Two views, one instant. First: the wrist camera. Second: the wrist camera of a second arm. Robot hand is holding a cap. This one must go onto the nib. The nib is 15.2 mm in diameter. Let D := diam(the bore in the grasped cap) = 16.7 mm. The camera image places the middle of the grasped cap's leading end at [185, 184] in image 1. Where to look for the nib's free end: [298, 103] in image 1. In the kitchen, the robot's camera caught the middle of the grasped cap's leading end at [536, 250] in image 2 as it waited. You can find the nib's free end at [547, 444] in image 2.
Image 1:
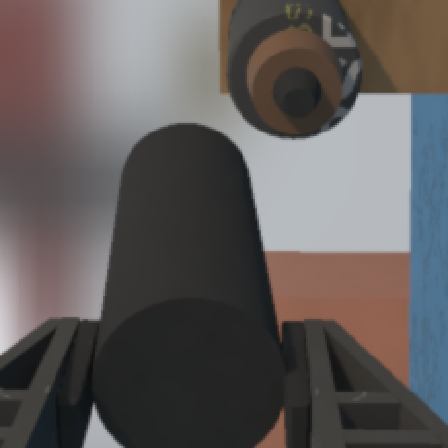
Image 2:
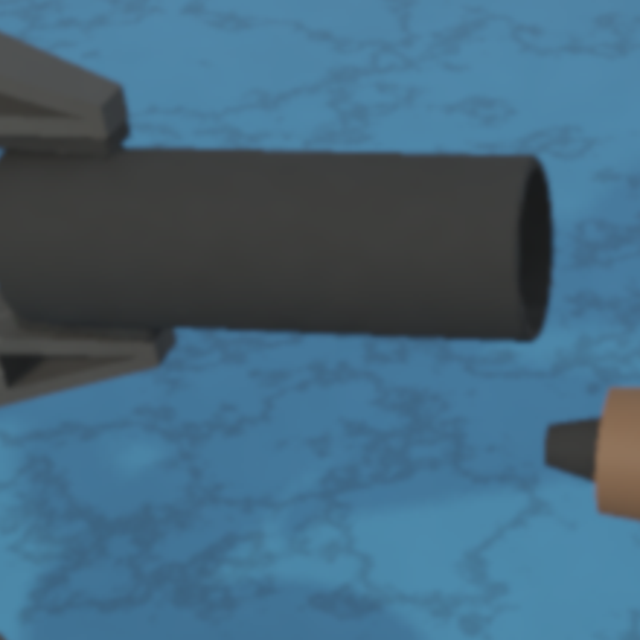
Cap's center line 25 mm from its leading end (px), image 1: [187, 252]
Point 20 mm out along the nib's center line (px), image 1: [305, 145]
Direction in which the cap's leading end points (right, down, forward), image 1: [-0.03, -0.30, 0.95]
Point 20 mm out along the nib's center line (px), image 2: [368, 426]
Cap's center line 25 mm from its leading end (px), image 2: [311, 243]
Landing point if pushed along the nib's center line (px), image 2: [565, 253]
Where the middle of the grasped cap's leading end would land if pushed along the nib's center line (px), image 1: [186, 177]
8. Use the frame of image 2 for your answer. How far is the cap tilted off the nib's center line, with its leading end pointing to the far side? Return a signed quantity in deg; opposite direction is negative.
-2
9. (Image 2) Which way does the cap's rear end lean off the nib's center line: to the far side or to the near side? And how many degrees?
2° to the far side
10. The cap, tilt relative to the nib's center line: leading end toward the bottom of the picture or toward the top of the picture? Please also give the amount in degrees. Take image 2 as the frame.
3° up
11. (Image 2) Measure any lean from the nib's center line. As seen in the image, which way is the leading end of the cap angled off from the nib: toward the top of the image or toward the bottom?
top
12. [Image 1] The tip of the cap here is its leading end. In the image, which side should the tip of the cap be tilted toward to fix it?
Right
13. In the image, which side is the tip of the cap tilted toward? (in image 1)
Left
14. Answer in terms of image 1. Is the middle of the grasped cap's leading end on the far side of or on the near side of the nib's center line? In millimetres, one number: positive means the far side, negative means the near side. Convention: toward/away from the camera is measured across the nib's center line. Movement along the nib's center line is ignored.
11.8
